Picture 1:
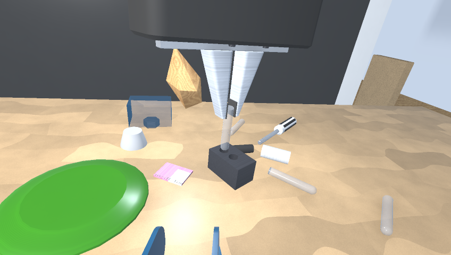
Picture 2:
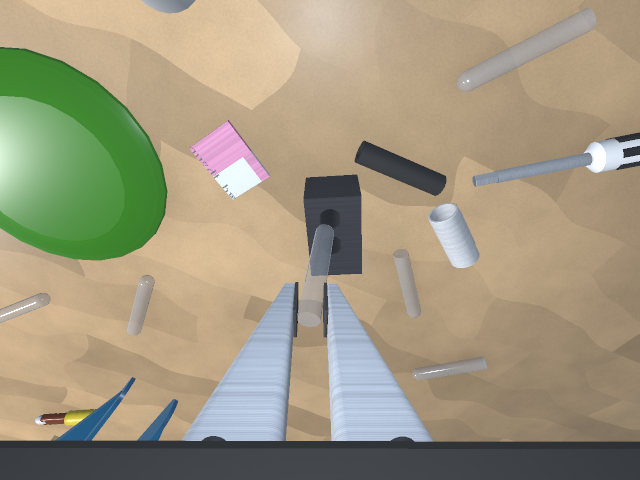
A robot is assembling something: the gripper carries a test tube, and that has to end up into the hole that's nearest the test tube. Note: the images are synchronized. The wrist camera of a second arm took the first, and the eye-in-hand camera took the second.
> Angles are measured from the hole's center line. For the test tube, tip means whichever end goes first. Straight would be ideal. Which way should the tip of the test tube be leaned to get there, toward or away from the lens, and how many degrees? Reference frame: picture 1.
Toward the lens, 10.5°
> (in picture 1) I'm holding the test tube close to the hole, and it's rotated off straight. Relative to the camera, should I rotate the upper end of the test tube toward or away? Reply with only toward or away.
away
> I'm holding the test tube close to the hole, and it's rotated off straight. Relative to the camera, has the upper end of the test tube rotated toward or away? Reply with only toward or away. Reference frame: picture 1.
toward
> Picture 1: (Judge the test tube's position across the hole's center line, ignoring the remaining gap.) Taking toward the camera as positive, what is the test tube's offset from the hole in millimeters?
3.4 mm
